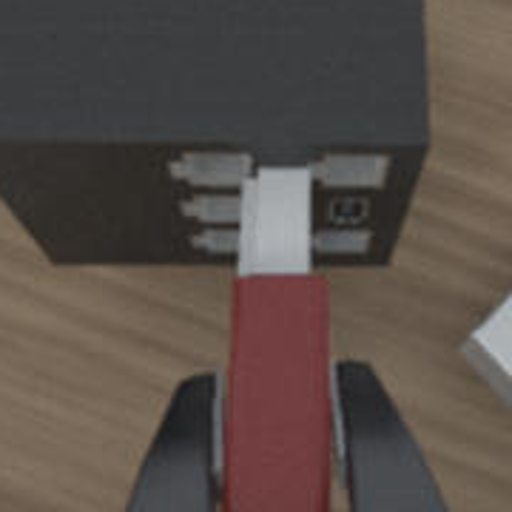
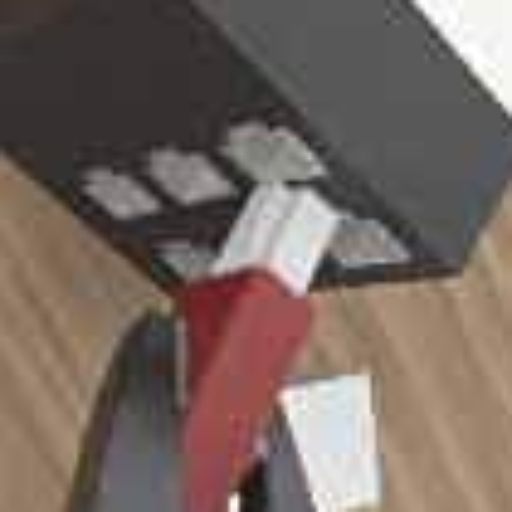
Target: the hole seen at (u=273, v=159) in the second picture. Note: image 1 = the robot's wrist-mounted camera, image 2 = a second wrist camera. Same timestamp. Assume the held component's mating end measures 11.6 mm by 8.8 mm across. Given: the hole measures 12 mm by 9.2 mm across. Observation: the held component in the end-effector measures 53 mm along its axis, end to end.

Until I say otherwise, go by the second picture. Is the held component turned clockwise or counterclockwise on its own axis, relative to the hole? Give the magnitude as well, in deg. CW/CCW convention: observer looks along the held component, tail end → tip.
0 deg
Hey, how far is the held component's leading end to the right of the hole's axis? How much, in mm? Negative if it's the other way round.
5.7
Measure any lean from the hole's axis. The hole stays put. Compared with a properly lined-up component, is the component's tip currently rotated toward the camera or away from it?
The tip is rotated 5° away from the camera.
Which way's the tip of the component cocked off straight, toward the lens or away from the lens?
Away
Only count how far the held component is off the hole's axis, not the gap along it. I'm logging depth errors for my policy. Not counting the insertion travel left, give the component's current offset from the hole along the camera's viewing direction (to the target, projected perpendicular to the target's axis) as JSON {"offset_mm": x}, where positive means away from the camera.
{"offset_mm": 7.7}
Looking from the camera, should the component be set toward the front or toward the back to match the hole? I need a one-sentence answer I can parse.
It should be set toward the front.
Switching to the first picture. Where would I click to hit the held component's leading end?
(284, 184)
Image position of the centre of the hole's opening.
(219, 170)
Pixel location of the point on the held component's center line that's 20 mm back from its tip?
(280, 334)
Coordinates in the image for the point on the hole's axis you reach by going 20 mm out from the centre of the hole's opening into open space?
(210, 326)
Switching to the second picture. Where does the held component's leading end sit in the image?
(293, 209)
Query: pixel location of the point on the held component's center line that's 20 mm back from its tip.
(235, 328)
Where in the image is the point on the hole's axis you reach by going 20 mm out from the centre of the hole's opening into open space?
(201, 283)
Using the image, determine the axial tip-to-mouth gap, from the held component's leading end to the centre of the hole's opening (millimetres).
0.7
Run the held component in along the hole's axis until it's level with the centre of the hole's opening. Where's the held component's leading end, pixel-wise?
(296, 204)
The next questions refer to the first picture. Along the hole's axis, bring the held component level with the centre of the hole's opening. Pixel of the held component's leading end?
(284, 179)
